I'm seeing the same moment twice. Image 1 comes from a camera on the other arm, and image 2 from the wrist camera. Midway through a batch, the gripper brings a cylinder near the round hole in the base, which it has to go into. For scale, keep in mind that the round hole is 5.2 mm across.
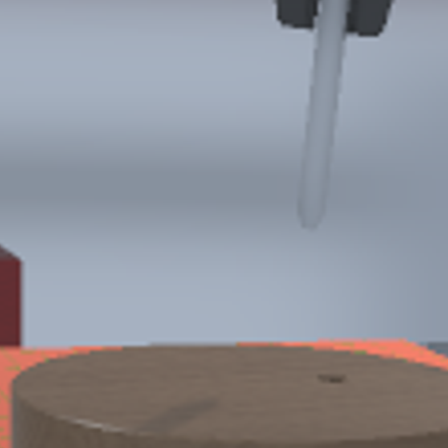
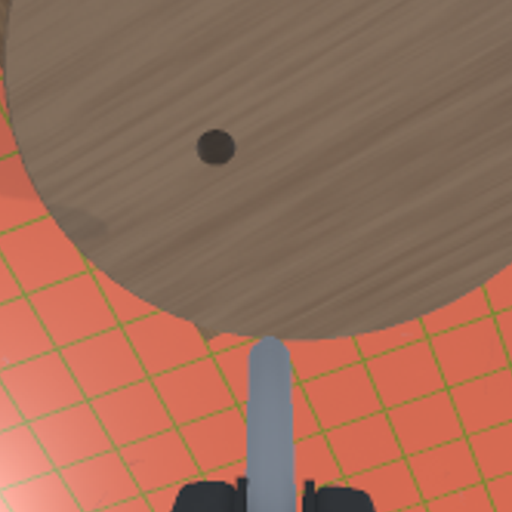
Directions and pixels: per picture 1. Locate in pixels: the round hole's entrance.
(333, 378)
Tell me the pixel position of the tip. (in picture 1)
(309, 228)
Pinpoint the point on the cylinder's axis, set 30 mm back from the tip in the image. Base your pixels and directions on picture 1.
(328, 53)
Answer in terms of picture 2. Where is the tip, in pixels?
(269, 345)
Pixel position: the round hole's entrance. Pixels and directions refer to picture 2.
(216, 147)
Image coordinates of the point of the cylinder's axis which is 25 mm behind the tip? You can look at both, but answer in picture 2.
(270, 470)
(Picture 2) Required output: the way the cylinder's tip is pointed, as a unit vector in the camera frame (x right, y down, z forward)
[0.01, -0.44, 0.90]
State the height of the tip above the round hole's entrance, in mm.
23.6 mm
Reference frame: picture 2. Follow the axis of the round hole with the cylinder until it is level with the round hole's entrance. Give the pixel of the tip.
(256, 249)
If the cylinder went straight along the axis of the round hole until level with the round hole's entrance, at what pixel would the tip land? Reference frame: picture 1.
(303, 360)
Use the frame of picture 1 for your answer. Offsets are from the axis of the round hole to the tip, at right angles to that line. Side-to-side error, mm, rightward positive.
-5.3 mm
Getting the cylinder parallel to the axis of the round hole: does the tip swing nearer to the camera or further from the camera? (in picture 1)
Nearer
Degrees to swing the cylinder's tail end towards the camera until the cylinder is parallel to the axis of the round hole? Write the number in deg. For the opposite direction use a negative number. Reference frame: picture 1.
-4
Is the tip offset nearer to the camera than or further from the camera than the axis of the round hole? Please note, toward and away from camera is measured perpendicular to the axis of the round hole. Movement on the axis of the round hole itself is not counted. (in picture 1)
Further
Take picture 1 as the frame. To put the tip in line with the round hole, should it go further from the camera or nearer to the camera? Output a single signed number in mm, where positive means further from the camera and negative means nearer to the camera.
-15.6
